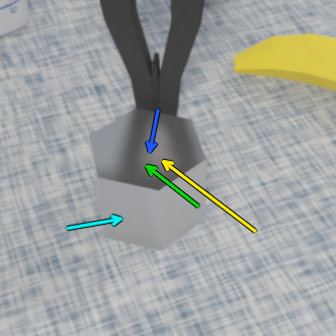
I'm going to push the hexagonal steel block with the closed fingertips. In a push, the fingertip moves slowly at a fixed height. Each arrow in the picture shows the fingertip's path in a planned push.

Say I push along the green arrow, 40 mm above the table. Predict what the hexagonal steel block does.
It slides, and turns clockwise by about 25° (seen from above).
